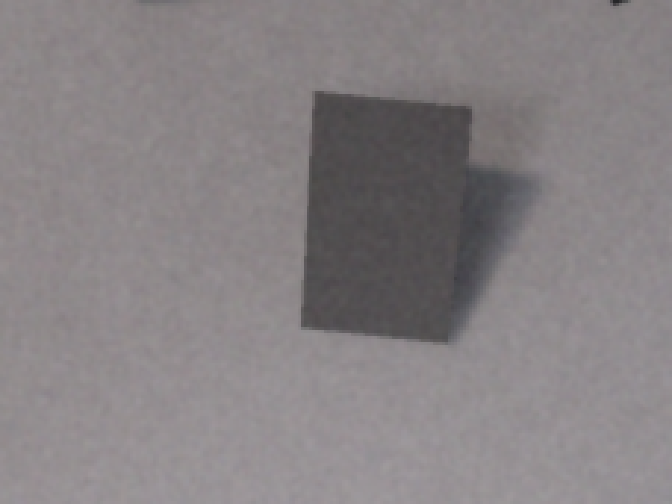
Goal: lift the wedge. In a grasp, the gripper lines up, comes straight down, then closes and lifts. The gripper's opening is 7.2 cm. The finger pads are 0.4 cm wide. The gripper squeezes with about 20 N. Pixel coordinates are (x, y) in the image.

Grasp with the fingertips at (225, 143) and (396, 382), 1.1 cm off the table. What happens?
It slips out of the fingers as they lift.
